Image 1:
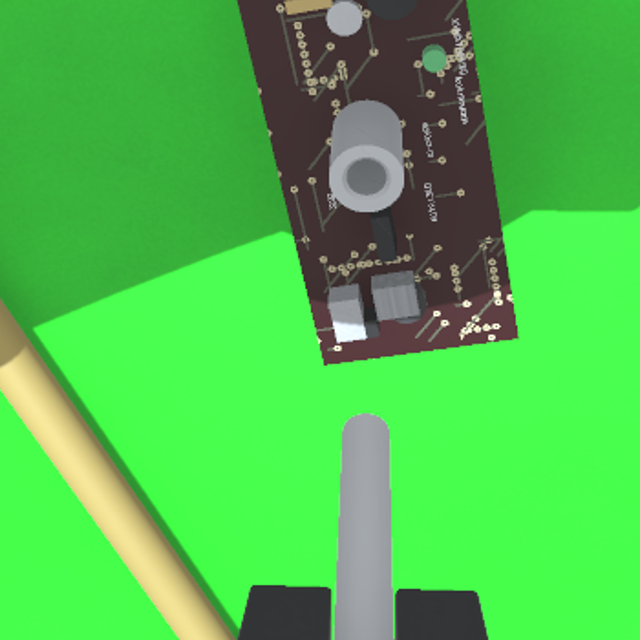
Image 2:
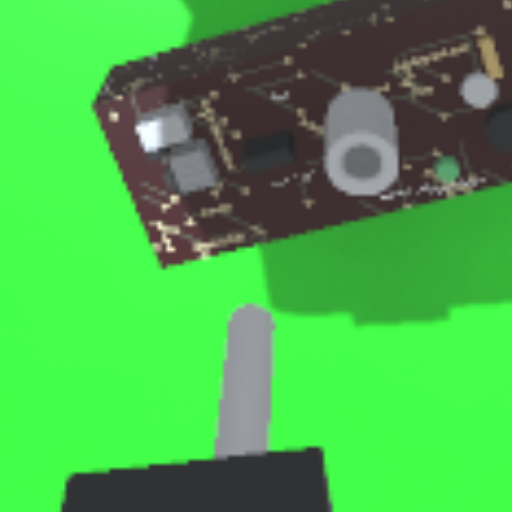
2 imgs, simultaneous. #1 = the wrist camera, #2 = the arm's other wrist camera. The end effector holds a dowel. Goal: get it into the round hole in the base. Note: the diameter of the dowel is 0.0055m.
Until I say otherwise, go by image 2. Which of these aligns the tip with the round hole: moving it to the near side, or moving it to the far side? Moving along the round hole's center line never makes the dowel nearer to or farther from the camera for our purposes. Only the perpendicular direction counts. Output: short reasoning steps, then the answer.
Image 2: tip at (251, 320), round hole at (362, 164)
Image 1: tip at (366, 428), round hole at (366, 179)
Let g be the gap along the axis, d the offset away from image 2's camera, and s the offset to the right in image 2
s ≈ -13.7 mm
In image 2 it looks 18.5 mm out along the axis: 0.47 g + 0.88 d + 0.07 s = 18.5
In image 1 it looks 0.2 mm across the axis (right is positive): 0.99 d + 0.17 s = 0.2
Solving: g = 36.6 mm, d = 2.6 mm
Answer: Near side
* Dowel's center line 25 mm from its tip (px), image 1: (364, 594)
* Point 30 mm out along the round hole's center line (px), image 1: (365, 297)
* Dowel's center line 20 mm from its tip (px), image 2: (242, 436)
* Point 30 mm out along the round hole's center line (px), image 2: (366, 280)
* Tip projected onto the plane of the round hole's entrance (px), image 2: (269, 173)
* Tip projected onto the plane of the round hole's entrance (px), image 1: (367, 263)
